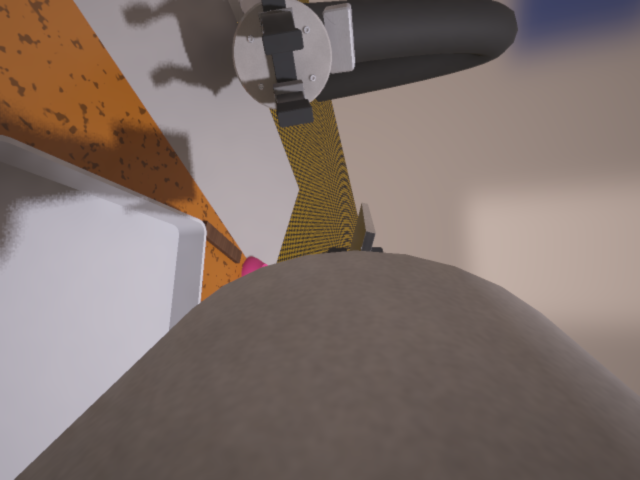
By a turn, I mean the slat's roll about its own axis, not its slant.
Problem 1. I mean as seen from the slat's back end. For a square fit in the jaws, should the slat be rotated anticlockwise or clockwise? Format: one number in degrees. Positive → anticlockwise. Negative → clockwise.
14.5
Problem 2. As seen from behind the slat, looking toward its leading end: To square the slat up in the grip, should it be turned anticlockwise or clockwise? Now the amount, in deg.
14.5° anticlockwise
